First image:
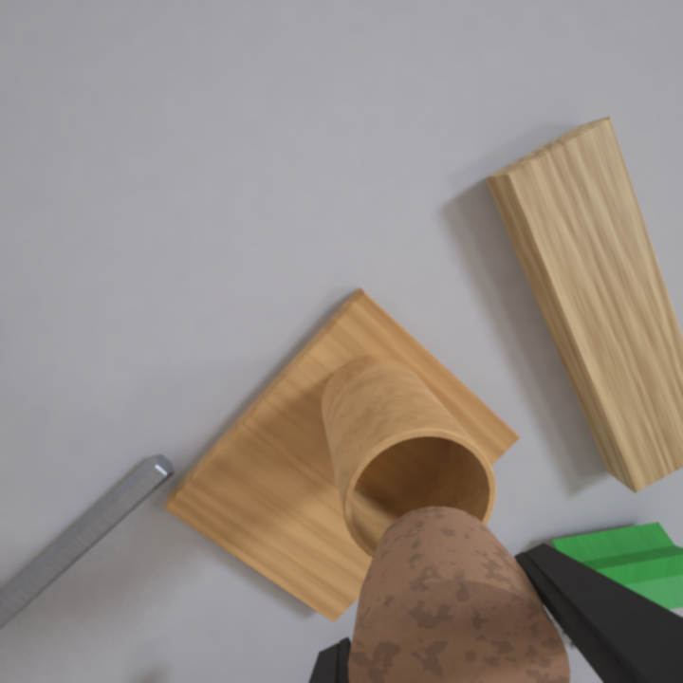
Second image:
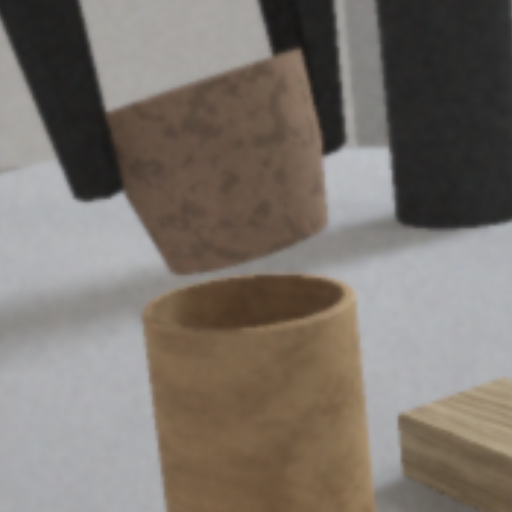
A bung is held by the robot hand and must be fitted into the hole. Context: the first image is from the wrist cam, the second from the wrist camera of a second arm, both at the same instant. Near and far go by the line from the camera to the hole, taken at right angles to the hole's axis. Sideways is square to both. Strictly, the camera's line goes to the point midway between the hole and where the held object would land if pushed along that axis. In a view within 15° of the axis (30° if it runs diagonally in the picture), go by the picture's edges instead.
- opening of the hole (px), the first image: [421, 501]
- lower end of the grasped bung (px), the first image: [437, 563]
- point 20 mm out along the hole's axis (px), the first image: [456, 573]
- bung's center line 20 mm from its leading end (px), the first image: [453, 654]
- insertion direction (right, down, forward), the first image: [-0.12, -0.25, 0.96]
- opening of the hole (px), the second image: [246, 299]
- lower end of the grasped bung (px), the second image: [248, 244]
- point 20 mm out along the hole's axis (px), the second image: [232, 164]
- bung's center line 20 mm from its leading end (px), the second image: [203, 106]
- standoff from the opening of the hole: 10 mm
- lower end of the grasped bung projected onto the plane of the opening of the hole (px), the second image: [255, 311]
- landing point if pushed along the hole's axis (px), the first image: [423, 530]

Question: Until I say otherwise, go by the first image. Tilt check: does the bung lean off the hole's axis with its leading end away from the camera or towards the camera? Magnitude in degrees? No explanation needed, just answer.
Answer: away, 7 degrees

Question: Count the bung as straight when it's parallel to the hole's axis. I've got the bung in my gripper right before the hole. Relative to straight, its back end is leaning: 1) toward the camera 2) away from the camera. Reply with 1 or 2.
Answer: 1

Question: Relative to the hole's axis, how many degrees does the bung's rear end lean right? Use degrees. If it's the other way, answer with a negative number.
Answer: -10

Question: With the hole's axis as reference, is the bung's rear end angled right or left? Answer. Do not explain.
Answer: left

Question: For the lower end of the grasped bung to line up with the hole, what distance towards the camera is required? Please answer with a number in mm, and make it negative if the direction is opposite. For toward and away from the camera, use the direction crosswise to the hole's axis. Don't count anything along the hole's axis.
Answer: 6

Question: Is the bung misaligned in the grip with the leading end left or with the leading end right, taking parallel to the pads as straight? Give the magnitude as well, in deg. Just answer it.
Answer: right, 9 degrees
